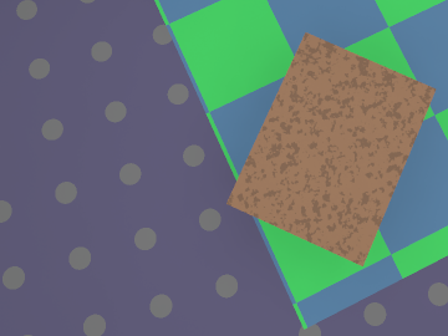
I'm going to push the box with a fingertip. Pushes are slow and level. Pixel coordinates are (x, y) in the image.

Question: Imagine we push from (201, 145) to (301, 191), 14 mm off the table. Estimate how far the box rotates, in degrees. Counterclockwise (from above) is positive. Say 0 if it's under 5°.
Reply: 29
